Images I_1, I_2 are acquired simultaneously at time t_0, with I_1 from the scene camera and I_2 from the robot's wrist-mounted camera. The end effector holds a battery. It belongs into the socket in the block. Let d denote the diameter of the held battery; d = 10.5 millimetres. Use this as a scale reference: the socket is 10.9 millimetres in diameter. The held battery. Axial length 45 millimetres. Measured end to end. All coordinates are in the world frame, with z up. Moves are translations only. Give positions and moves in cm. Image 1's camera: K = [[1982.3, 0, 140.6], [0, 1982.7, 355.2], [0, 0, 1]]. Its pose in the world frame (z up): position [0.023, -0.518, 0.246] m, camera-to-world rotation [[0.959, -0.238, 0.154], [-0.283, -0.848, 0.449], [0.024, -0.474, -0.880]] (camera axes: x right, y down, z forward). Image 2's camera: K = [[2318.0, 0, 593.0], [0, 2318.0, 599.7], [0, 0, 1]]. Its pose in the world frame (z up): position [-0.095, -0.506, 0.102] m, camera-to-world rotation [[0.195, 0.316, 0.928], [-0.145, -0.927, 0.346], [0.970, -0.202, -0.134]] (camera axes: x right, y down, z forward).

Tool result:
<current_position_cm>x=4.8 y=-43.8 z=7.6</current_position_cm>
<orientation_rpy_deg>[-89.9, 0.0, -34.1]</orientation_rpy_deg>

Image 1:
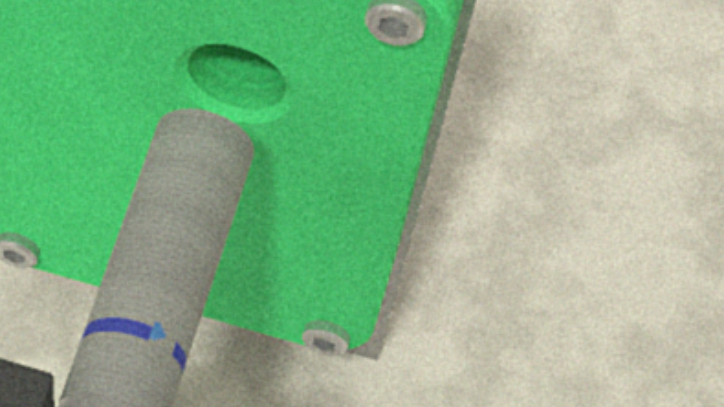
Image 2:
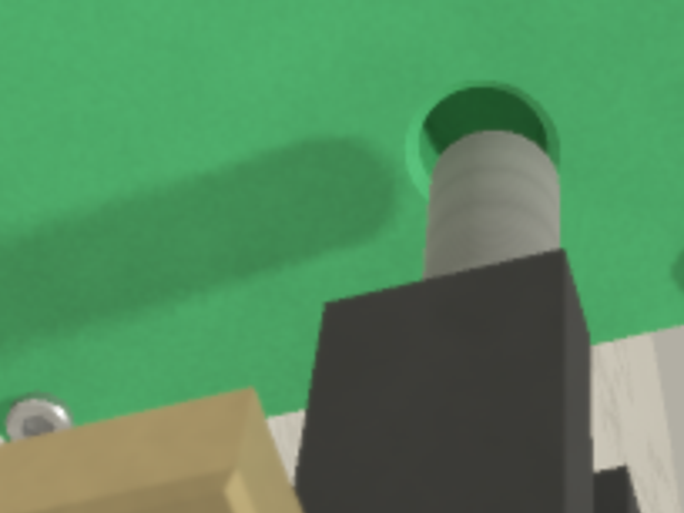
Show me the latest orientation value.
[-89.9, 0.0, -34.1]

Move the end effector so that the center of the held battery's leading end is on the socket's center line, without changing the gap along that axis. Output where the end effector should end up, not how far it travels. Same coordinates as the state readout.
x=4.8 y=-43.8 z=7.5
